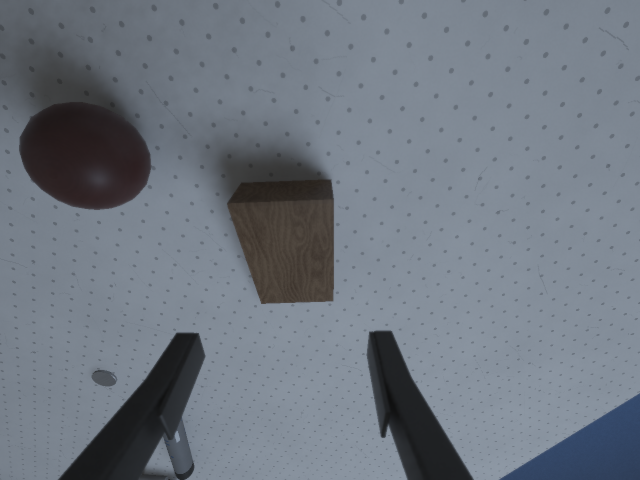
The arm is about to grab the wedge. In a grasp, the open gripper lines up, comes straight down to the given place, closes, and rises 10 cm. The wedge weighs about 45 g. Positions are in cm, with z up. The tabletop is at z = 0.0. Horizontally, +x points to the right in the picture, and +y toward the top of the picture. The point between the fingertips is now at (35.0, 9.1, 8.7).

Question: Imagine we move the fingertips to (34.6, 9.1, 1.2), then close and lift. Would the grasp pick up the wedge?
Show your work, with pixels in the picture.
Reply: Open fingertips: (238, 240) and (341, 240)
Their height above the table: 1.2 cm
Way in: clear.
The fingers overlap it by 1.1 cm from their tips.
Width at the pads: 5.0 cm
Once gripped, the pads press on it head-on.
Weight: about 45 g
Center of mass: (289, 238), 0.0 cm horizontally from the middle of where it's gripped
The pads can hold that.
Answer: Yes.

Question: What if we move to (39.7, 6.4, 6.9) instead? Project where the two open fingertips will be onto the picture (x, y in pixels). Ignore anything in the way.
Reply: (329, 353) and (459, 352)

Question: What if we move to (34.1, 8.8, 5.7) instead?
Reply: (206, 295) and (338, 294)

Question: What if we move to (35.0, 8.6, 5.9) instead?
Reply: (225, 302) and (357, 301)

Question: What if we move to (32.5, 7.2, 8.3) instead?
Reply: (153, 370) and (302, 369)
